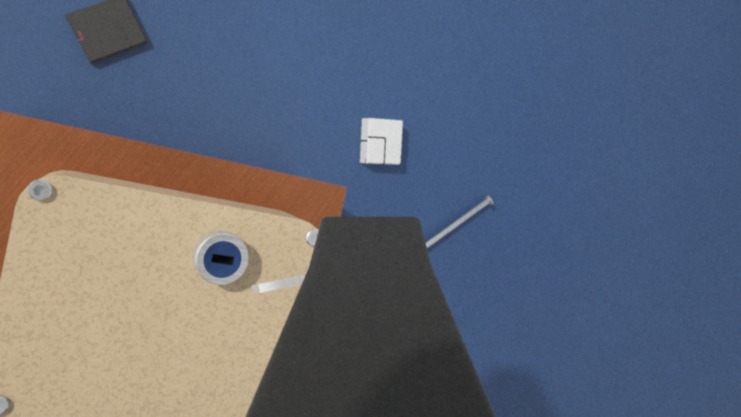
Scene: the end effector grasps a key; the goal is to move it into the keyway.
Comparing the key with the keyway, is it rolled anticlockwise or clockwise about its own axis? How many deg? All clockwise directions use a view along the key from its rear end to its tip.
anticlockwise, 16 deg
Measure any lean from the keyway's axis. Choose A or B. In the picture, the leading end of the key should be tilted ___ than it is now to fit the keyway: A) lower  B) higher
B
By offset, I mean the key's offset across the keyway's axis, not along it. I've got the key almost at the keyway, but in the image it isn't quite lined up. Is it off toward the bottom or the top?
bottom
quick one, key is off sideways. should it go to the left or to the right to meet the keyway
to the left
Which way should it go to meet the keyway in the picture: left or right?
Left
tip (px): (254, 288)
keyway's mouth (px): (222, 259)
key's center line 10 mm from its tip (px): (279, 284)
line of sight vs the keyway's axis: 15 deg
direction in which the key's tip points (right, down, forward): [-0.78, 0.20, 0.59]
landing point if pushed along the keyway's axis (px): (232, 263)
